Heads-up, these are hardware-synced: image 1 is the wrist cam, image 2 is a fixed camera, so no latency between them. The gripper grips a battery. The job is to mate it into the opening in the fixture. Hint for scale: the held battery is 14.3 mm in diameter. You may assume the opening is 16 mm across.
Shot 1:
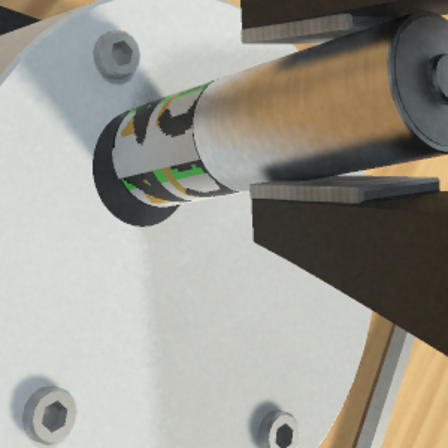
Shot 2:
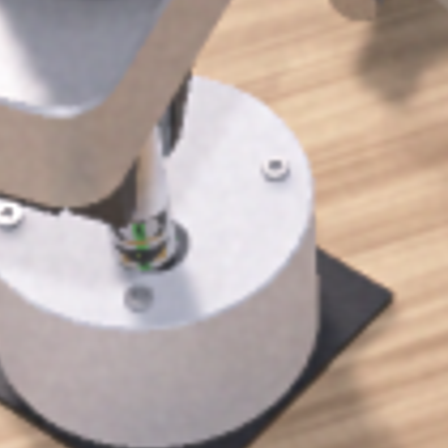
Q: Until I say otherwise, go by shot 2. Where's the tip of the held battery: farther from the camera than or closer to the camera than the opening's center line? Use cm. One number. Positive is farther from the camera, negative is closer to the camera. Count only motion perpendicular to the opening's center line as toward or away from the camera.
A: -0.05
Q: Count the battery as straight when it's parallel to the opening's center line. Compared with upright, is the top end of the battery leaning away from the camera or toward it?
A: toward
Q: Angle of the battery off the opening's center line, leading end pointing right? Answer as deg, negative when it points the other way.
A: 2
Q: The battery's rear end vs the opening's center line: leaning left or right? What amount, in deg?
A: Left, 2°
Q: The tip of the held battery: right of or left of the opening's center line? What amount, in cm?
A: Left, 0.22 cm
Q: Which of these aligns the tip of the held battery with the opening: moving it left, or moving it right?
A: Right
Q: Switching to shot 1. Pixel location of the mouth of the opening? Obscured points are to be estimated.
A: (143, 167)
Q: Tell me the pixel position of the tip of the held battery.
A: (155, 155)
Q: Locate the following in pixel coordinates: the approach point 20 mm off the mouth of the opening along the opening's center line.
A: (236, 157)
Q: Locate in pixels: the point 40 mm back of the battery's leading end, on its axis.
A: (366, 99)
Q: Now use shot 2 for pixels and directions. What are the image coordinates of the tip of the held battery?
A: (143, 245)
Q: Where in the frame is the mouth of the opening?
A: (153, 244)
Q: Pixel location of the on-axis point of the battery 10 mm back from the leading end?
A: (138, 218)
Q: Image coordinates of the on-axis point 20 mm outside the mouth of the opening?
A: (147, 184)
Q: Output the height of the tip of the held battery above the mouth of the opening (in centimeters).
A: 0.07 cm
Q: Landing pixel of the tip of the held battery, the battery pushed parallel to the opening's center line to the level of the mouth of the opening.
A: (143, 247)
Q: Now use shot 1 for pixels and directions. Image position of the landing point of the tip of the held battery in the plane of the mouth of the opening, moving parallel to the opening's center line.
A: (152, 155)
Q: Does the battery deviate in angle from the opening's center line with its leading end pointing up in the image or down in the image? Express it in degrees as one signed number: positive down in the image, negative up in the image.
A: 5
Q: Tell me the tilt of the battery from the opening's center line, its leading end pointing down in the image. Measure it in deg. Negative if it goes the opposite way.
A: 5
